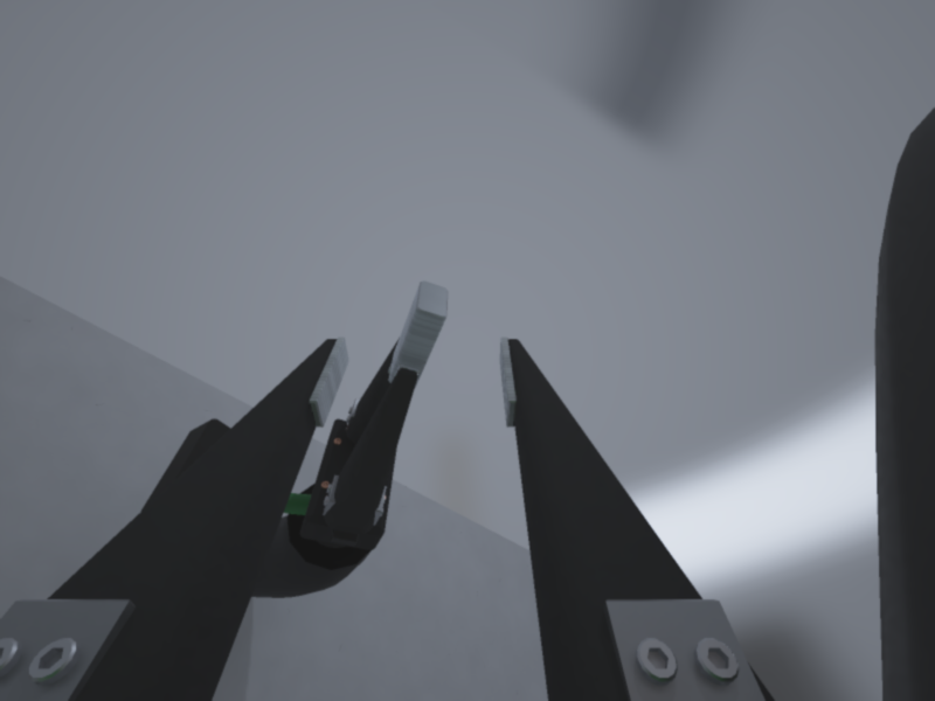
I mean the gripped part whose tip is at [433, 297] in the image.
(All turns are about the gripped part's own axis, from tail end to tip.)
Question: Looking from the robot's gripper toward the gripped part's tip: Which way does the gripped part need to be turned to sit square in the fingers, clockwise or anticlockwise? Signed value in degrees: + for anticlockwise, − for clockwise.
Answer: 0
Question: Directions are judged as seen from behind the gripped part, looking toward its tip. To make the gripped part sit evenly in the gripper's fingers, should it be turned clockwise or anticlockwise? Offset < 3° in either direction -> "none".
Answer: none
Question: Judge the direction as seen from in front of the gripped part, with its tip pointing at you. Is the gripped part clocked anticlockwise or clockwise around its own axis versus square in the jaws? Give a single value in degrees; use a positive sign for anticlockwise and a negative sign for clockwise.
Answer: 0
